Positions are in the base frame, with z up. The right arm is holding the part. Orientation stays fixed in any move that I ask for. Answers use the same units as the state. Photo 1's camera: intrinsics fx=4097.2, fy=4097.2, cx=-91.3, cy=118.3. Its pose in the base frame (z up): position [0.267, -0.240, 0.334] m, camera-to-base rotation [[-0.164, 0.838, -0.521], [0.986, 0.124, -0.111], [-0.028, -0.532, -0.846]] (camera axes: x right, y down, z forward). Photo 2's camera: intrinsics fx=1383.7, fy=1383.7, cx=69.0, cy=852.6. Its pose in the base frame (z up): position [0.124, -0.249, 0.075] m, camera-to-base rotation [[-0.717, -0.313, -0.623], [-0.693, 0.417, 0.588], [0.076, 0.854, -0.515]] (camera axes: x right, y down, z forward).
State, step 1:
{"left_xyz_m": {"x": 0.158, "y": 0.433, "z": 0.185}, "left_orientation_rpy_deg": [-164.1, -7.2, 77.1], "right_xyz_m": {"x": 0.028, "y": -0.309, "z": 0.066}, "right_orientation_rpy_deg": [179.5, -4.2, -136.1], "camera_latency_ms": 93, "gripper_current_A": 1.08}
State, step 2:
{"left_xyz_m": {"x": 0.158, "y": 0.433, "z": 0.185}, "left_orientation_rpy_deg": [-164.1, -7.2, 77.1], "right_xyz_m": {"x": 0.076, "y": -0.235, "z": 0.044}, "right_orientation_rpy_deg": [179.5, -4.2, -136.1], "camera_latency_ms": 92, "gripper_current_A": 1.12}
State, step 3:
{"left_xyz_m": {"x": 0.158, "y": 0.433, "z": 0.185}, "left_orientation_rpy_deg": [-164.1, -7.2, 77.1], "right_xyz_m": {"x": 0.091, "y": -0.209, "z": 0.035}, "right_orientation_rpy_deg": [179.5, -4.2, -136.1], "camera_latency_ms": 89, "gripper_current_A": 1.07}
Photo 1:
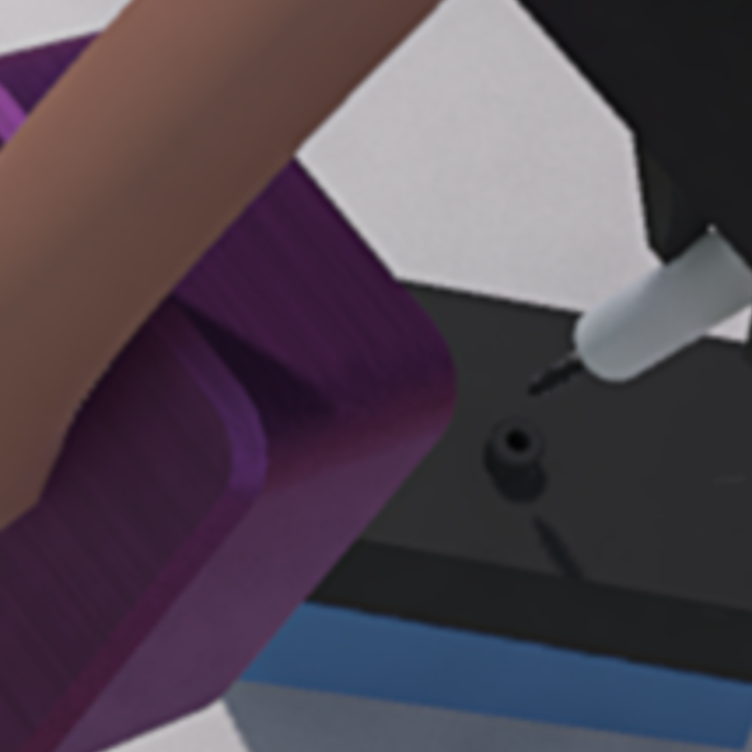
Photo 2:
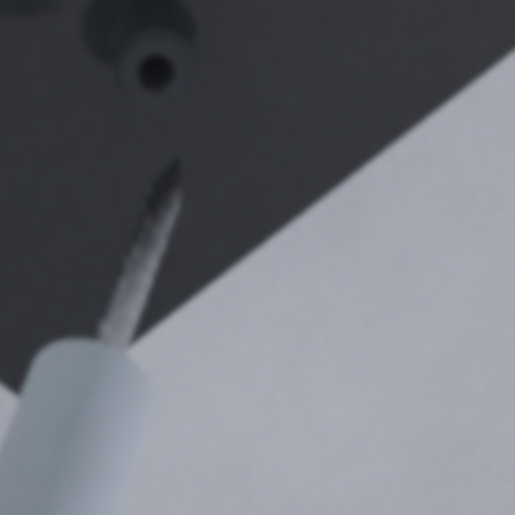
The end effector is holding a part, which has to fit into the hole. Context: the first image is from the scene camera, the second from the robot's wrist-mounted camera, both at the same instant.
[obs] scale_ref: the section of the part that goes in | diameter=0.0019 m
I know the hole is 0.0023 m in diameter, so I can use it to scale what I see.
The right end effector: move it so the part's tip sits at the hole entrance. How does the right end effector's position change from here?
{"x": 0.001, "y": 0.000, "z": -0.008}

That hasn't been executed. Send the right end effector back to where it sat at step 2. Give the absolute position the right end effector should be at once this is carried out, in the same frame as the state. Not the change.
{"x": 0.076, "y": -0.235, "z": 0.044}
